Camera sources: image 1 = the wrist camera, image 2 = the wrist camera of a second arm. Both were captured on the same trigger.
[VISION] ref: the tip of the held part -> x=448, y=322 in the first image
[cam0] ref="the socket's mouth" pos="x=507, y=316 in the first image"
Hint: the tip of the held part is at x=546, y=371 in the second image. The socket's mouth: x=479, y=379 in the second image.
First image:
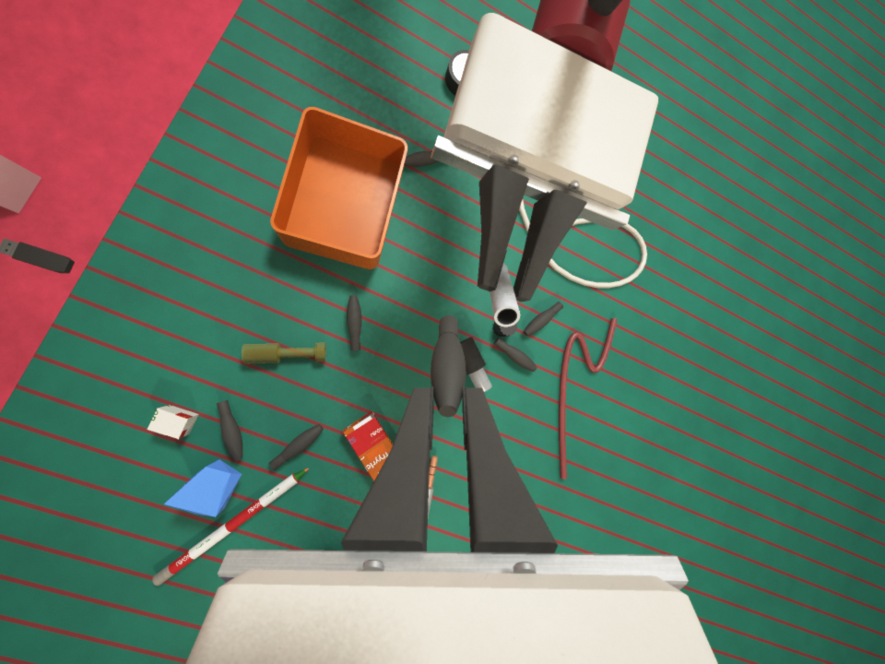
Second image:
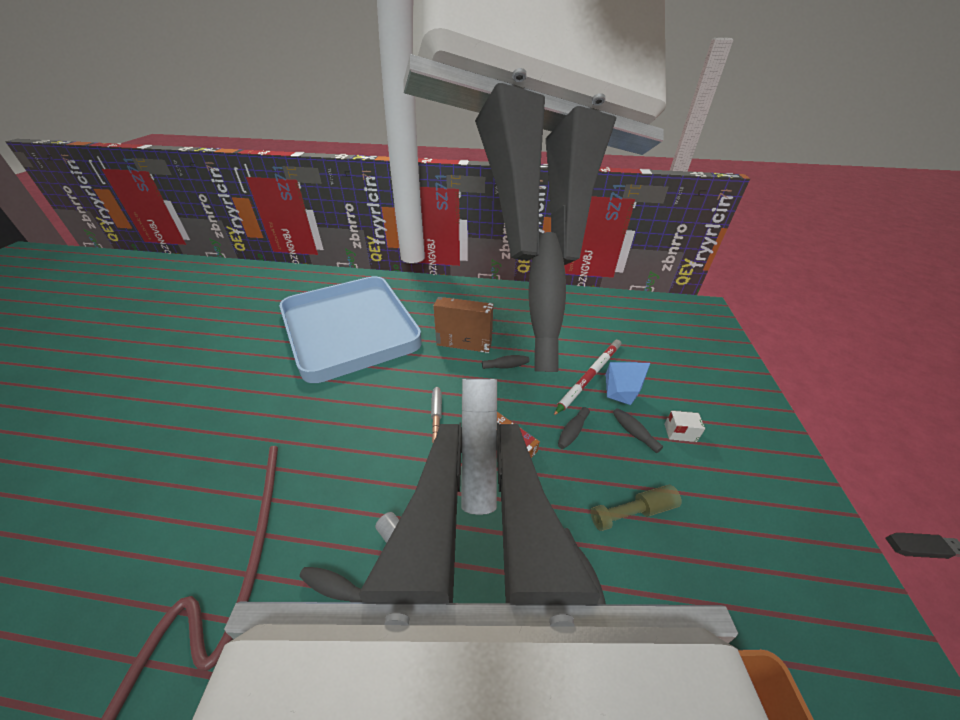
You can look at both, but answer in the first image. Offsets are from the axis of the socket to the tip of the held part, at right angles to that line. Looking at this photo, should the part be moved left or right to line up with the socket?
It should be moved right.
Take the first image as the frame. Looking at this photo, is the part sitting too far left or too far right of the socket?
It's sitting too far left.
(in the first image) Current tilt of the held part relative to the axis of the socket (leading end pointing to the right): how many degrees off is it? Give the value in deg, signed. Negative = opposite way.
1
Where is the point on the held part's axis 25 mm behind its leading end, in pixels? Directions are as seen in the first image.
x=448, y=358
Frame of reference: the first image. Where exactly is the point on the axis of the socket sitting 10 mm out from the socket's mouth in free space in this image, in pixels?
x=510, y=329
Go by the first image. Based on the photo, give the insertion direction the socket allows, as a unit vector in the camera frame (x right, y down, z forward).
[0.02, -0.62, 0.79]
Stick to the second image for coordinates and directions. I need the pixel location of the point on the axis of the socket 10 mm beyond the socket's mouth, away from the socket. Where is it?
x=479, y=351
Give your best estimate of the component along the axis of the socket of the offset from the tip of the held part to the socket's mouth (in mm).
2.8
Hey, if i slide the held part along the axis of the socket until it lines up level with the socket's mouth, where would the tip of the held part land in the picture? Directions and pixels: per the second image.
x=546, y=379
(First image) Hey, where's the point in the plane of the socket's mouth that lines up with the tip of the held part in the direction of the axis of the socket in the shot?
x=448, y=319
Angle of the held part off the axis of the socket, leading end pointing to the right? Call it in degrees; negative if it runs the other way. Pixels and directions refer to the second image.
-1
